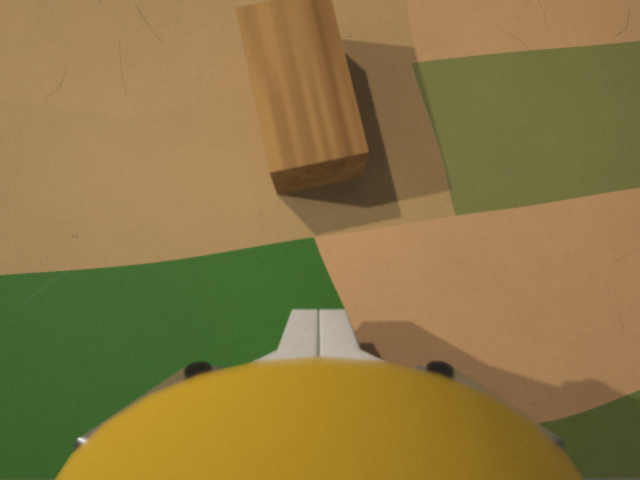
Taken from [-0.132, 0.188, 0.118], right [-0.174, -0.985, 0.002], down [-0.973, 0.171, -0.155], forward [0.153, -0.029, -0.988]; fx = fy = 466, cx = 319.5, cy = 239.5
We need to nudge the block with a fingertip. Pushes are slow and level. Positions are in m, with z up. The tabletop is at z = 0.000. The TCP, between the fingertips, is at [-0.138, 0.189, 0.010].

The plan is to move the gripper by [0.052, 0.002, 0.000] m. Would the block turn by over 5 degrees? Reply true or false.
true

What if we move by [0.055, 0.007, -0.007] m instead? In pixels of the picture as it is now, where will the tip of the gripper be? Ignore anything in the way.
[254, 135]
